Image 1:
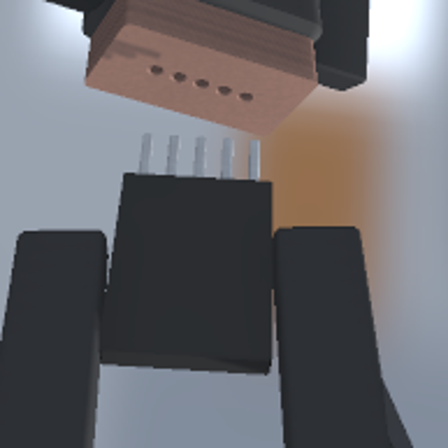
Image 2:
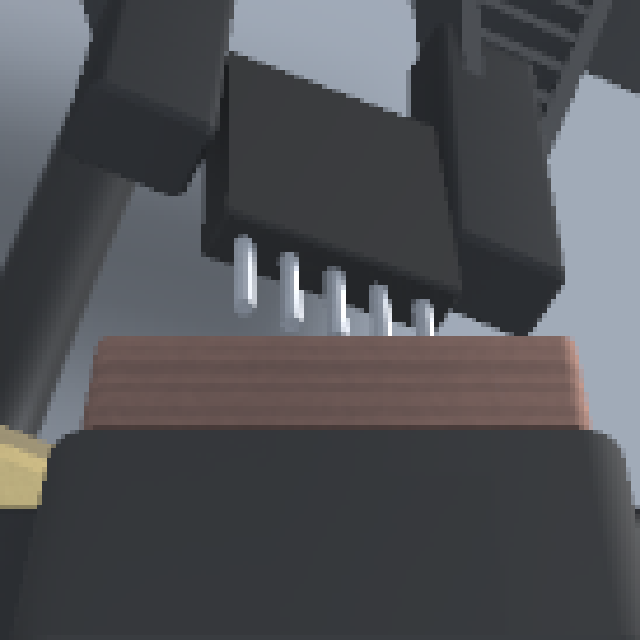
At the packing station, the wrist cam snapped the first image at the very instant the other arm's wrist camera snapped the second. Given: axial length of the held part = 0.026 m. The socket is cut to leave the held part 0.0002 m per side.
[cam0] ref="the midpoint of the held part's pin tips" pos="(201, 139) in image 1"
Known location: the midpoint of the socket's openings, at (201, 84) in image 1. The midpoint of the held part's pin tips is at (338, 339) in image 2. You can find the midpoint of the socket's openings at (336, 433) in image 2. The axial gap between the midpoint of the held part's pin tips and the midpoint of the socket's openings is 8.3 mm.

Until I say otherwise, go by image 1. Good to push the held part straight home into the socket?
Not yet. Tilt the held part's tail end 3° right, pivoting on its tip. Twist it 26° clockwise, as seen from its tail end. Then guide it straight in.
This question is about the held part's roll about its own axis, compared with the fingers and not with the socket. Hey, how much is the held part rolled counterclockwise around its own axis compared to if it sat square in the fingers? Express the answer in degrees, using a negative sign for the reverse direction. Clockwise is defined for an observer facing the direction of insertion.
0
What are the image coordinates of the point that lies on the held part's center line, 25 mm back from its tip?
(185, 350)
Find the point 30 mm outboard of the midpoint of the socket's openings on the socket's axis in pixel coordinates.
(197, 318)
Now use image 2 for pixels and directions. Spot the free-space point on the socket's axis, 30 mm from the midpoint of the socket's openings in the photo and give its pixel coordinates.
(336, 145)
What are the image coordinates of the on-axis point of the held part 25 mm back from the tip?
(322, 117)
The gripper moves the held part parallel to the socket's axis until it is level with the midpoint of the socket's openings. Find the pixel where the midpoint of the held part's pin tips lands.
(338, 433)
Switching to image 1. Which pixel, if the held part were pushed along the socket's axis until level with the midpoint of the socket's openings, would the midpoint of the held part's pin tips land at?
(202, 84)
